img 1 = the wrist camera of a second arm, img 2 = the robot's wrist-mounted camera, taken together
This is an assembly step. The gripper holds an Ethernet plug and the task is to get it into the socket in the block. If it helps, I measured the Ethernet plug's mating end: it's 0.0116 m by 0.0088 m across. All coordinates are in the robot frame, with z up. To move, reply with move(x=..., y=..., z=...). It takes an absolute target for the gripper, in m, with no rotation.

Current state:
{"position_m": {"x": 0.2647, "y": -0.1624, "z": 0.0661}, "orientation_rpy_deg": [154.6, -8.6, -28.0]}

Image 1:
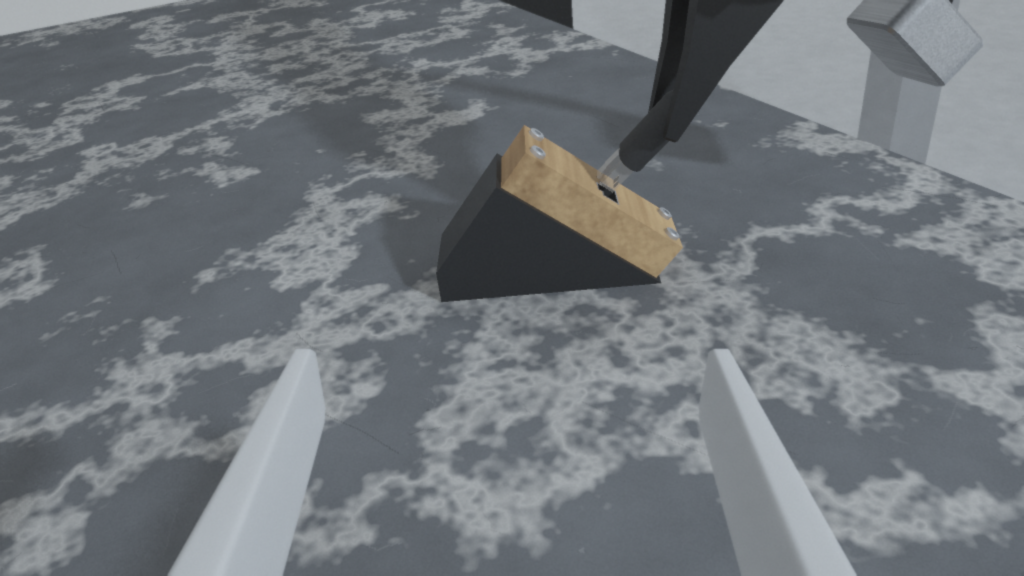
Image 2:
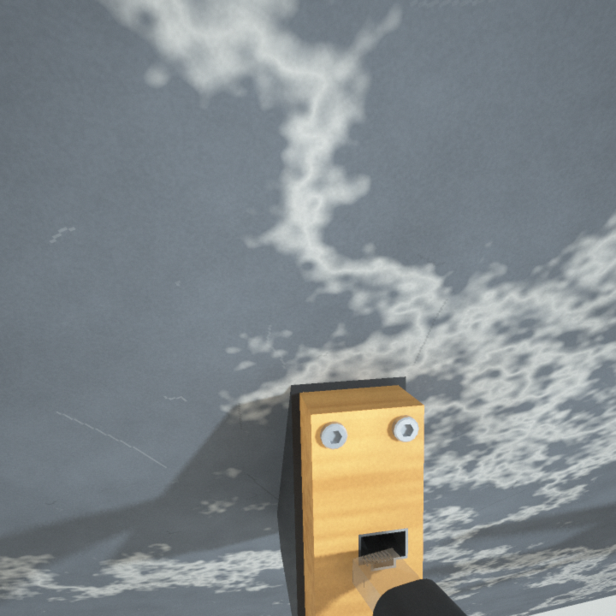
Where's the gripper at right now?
{"x": 0.2647, "y": -0.1624, "z": 0.0661}
